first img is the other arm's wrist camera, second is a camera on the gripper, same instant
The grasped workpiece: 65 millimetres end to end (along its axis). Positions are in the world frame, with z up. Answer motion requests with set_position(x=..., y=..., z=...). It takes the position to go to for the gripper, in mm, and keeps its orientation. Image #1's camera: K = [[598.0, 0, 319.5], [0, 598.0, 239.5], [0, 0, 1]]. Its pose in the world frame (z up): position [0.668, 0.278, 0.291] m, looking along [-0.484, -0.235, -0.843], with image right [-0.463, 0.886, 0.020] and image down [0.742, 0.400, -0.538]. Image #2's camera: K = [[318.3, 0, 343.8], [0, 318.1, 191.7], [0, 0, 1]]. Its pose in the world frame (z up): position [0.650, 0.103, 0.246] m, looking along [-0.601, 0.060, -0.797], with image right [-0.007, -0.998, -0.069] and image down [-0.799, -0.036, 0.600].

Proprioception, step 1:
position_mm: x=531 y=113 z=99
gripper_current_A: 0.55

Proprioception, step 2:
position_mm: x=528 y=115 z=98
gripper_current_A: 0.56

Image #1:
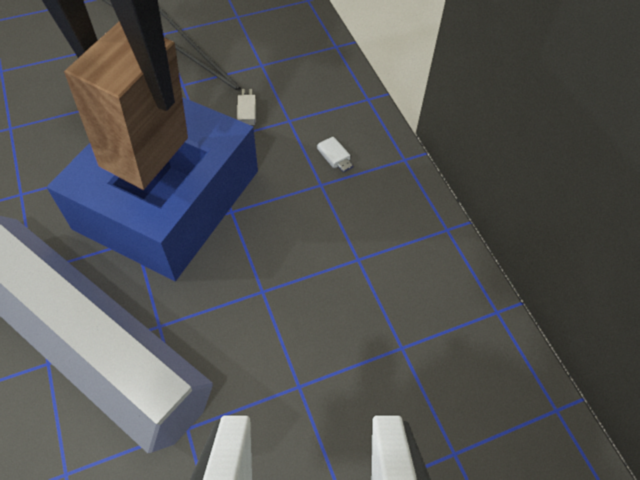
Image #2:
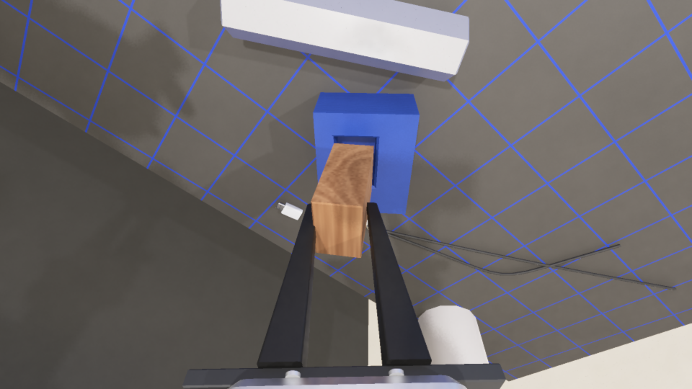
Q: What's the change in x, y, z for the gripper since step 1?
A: x=-3 y=2 z=-1
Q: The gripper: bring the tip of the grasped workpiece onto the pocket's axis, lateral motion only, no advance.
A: set_position(x=521, y=115, z=98)
